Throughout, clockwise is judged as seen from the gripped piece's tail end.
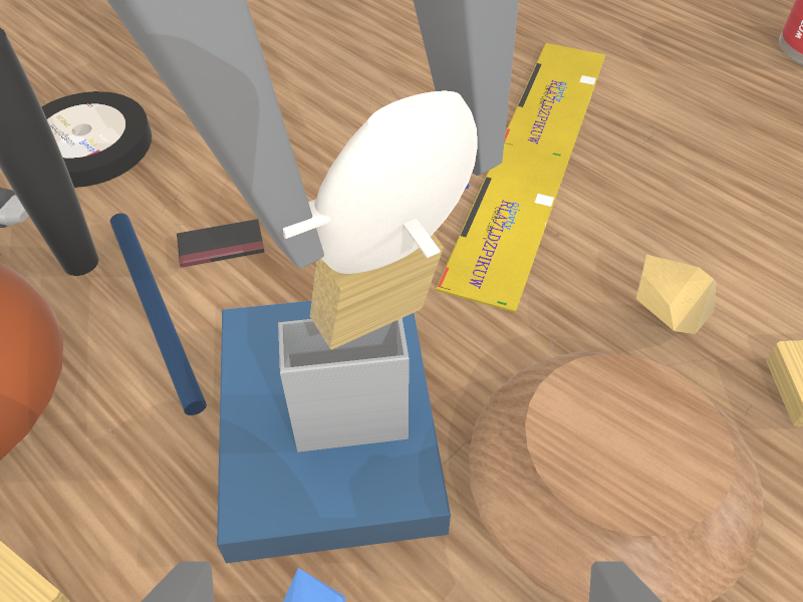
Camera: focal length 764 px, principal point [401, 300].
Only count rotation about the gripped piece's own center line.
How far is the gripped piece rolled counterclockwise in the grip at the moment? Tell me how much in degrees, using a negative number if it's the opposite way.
-2
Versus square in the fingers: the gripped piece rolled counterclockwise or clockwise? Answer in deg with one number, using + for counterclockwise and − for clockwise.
-2
